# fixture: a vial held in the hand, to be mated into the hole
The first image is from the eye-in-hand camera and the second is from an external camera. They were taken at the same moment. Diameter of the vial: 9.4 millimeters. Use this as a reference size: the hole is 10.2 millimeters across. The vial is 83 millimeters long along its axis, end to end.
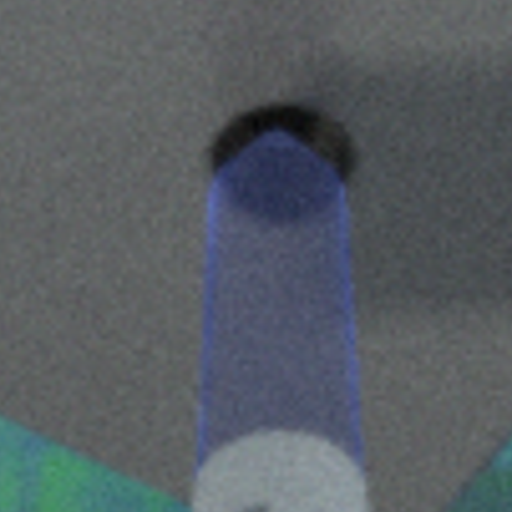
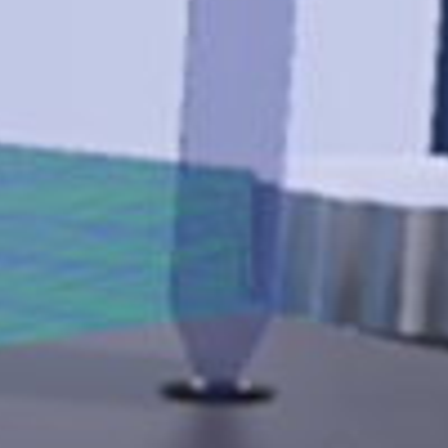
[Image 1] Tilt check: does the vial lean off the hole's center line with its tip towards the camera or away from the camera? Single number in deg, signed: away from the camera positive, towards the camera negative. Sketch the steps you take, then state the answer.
If it were straight, the vial would be seen about 30° from end-on
It's seen about 30° from end-on
Its back end leans 30 - 30 = 0°
Final answer: 0

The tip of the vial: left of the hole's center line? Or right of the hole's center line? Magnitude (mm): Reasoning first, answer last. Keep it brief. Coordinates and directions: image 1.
Tip at (276, 144), hole at (282, 167)
Gap along the axis ≈ 0.2 mm
Pushed straight in, it lands at (276, 143)
Its miss has a component of 5.6 px left
Scale that way ≈ 13.81 px/mm
Offset = 5.6 / 13.81 = 0.4 mm
Final answer: 0.4 mm left

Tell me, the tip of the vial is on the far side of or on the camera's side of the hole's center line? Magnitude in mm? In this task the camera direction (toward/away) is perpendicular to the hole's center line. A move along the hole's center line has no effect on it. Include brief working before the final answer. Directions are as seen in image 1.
Image 1: tip at (276, 144), hole at (282, 167)
Image 2: tip at (216, 395), hole at (218, 392)
Let g be the gap along the axis, d the offset away from image 1's camera, and s the offset to the right in image 1
s ≈ -0.4 mm
In image 1 it looks -1.8 mm out along the axis: 0.51 g + 0.86 d = -1.8
In image 2 it looks -0.3 mm out along the axis: 0.98 g + 0.21 d + 0.05 s = -0.3
Solving: g = 0.2 mm, d = -2.2 mm
Final answer: 2.2 mm to the camera's side
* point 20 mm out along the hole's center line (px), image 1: (284, 318)
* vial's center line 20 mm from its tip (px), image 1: (277, 293)
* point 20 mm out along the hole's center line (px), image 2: (232, 178)
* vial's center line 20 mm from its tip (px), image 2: (231, 179)
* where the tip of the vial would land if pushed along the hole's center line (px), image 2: (216, 397)

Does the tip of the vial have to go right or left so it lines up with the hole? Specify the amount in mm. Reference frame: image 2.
0.1 mm right

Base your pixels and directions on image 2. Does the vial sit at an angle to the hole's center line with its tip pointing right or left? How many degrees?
0°

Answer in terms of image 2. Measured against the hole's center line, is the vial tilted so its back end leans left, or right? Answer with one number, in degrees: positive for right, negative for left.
0
